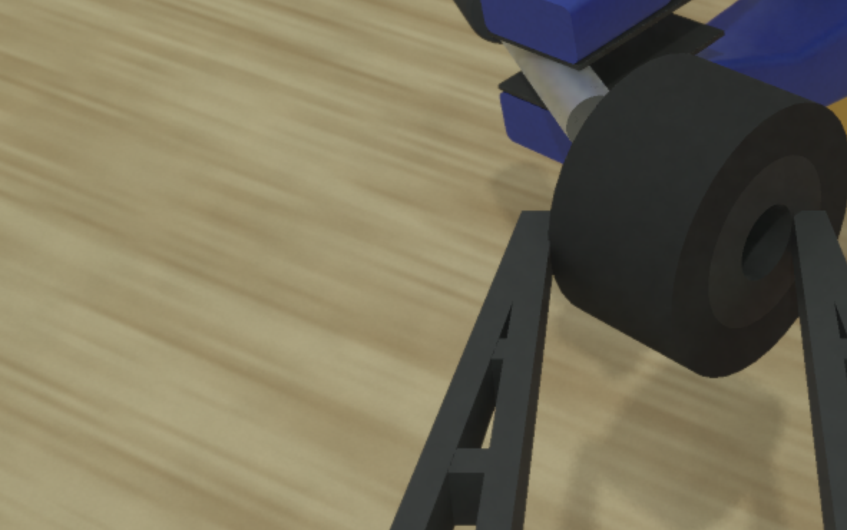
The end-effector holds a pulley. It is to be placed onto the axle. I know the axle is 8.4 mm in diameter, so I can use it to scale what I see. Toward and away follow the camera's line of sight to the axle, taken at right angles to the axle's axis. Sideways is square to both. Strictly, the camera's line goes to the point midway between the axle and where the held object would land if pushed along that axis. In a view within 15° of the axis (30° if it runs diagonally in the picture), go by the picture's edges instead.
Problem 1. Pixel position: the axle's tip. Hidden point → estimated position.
[595, 122]
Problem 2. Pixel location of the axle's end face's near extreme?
[580, 102]
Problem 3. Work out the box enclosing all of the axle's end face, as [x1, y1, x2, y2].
[566, 95, 623, 149]
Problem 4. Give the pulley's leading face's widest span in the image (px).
278 px
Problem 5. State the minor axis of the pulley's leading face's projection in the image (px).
155 px
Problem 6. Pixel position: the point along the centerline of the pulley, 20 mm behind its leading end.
[764, 241]
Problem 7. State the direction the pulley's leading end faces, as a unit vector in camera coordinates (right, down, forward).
[-0.76, -0.34, 0.55]
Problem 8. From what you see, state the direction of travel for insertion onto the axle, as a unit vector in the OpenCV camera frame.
[-0.39, -0.49, 0.78]
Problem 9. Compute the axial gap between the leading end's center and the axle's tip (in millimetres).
14.2 mm
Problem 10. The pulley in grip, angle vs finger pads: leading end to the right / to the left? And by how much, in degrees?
left, 50°
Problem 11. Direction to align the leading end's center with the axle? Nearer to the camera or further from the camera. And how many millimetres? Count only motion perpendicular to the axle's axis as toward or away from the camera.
nearer, 2.2 mm
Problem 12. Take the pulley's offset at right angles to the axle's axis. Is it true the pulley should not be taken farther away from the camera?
Yes
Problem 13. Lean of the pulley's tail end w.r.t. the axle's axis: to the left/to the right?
right
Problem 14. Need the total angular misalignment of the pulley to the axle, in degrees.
27°
